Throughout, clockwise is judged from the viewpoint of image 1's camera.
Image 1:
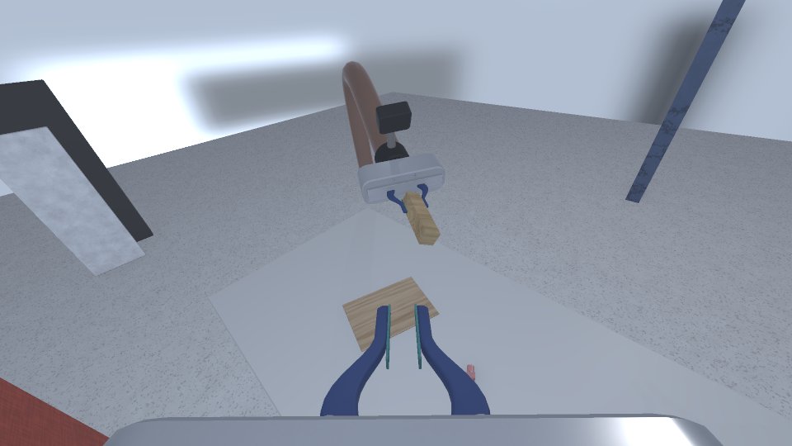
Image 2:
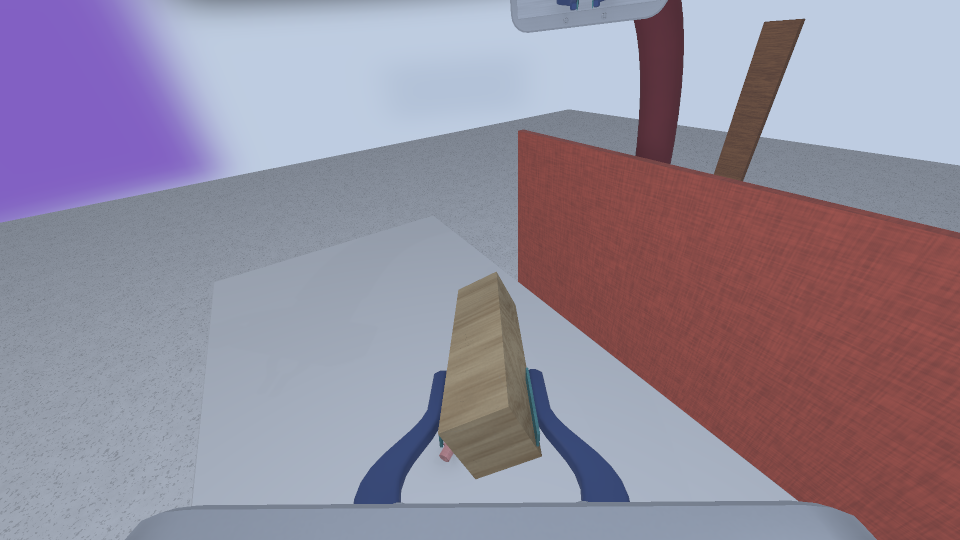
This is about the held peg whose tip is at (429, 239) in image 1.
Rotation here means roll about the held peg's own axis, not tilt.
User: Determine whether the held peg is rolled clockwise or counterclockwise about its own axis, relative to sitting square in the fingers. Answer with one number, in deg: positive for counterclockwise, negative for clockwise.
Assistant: -27
